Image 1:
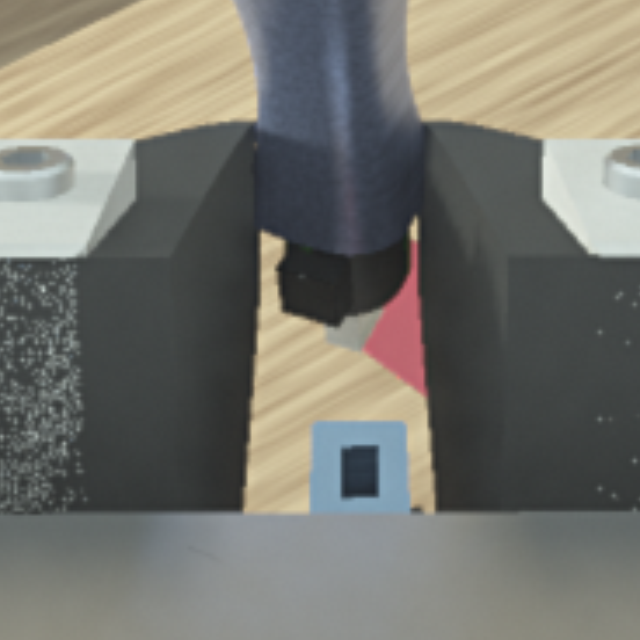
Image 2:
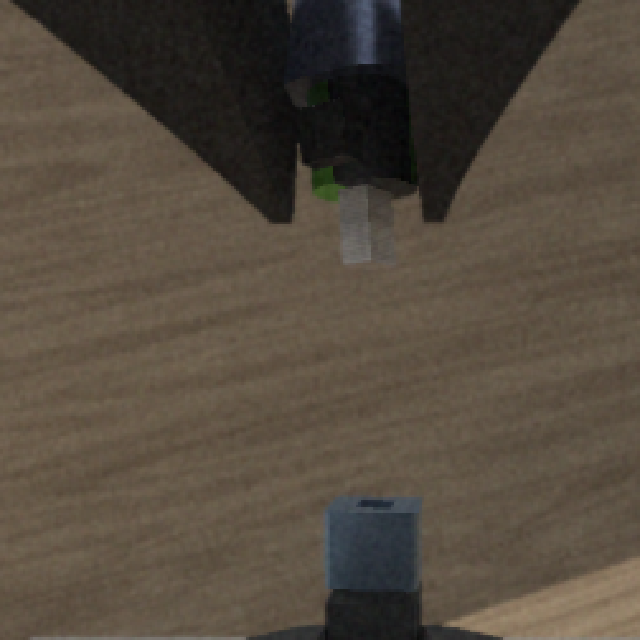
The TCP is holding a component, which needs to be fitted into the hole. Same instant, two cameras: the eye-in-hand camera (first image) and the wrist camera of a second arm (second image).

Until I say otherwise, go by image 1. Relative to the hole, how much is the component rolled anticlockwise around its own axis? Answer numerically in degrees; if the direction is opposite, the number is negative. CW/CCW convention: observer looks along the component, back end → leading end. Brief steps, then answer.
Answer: Across its leading end, its midline runs from x=338, y=322 to x=372, y=332
Matched to the hole, that would run from x=336, y=328 to x=374, y=326
So it's rolled about 24° clockwise
=> -24
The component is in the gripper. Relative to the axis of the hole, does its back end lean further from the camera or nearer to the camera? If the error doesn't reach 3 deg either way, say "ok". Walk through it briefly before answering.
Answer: Leading end at x=355, y=327
30 mm back along its center line: x=335, y=101
If it were straight, that would be at x=357, y=118
The difference has a component of 17.9 px further from the camera
At about 7.63 px/mm, that's 17.9 / 7.63 = 2.3 mm
Its back end leans asin(2.3 / 30) = 4° that way, so its leading end points nearer to the camera
=> further
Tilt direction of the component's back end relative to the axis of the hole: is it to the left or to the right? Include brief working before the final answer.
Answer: Leading end at x=355, y=327
30 mm back along its center line: x=335, y=101
If it were straight, that would be at x=357, y=118
The difference has a component of 23.2 px to the left
At about 11.05 px/mm, that's 23.2 / 11.05 = 2.1 mm
Its back end leans asin(2.1 / 30) = 4° that way, so its leading end points to the right
=> left
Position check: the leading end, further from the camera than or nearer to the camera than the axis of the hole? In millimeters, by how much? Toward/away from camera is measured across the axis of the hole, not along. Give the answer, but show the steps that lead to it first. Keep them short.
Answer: Image 1: leading end at x=355, y=327, hole at x=359, y=471
Image 2: leading end at x=369, y=265, hole at x=375, y=504
Let g be the gap along the axis, d the offset away from image 1's camera, and s the offset to the right in image 1
s ≈ -0.6 mm
In image 1 it looks 14.3 mm out along the axis: 0.54 g + 0.84 d = 14.3
In image 2 it looks 28.5 mm out along the axis: 0.99 g + 0.14 d - 0.02 s = 28.5
Solving: g = 29.0 mm, d = -1.6 mm
=> nearer, 1.6 mm
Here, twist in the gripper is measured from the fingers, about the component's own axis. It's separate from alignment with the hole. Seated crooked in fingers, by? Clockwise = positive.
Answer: +24°
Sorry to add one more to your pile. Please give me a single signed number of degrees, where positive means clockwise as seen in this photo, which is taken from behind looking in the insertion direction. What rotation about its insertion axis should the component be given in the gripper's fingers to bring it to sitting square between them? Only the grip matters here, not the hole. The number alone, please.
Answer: -24
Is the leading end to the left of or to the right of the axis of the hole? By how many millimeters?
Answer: left, 0.6 mm
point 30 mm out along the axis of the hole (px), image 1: x=361, y=309
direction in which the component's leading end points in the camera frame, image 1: [0.07, 0.81, 0.59]
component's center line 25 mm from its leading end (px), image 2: x=357, y=47
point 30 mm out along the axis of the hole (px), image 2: x=376, y=258
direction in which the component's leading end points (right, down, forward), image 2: [0.06, 0.99, 0.12]
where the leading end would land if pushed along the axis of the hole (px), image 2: x=369, y=505
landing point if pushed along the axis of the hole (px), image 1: x=354, y=483
